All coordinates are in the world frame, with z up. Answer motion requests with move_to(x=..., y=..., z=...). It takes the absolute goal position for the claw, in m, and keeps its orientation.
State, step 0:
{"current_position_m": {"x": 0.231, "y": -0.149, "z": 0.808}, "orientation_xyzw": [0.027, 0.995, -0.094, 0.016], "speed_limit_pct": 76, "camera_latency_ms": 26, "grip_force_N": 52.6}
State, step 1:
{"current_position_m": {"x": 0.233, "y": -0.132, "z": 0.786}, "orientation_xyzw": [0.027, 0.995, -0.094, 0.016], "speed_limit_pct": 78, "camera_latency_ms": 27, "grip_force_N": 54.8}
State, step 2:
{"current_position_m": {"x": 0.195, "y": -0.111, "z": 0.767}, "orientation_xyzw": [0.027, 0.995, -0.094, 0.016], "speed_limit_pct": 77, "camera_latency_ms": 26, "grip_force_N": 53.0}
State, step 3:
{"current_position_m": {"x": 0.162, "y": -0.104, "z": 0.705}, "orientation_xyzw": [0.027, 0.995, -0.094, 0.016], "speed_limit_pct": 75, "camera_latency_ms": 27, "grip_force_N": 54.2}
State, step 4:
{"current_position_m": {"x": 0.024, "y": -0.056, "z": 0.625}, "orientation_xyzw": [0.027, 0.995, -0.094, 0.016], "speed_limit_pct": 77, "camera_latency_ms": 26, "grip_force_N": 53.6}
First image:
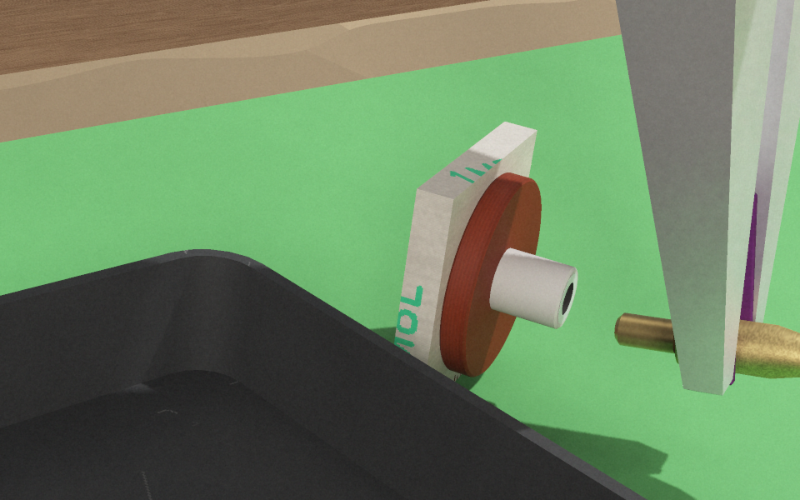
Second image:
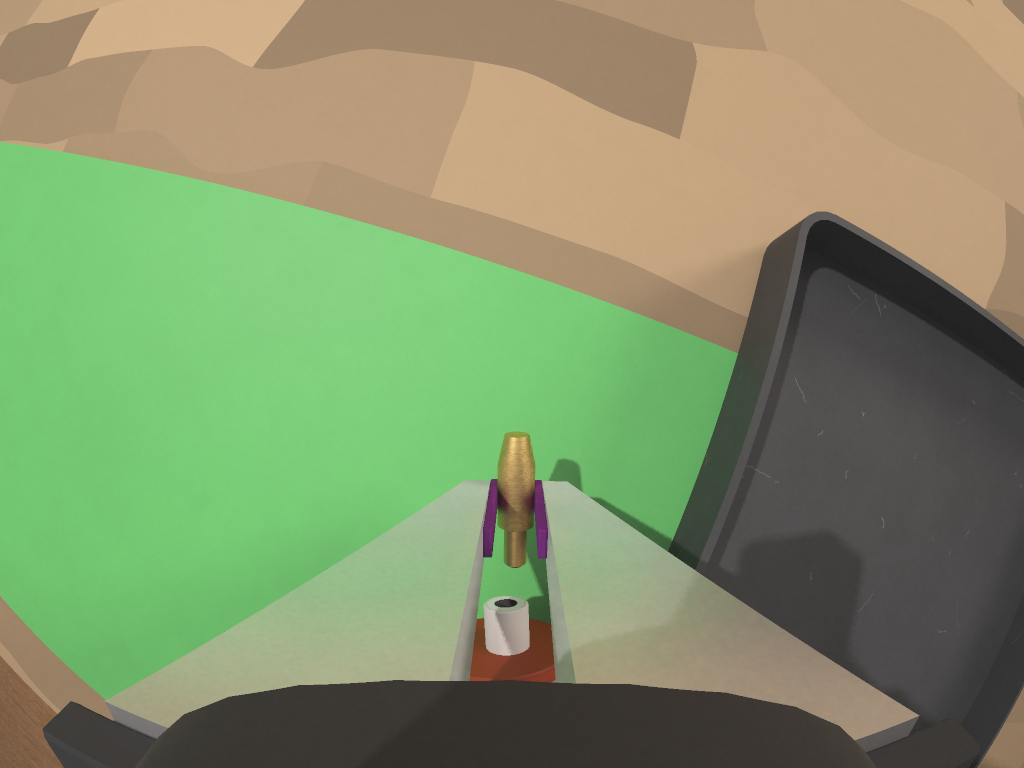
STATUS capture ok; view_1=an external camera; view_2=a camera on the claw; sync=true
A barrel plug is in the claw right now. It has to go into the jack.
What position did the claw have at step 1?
{"x": 0.233, "y": -0.132, "z": 0.786}
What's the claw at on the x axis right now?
0.024
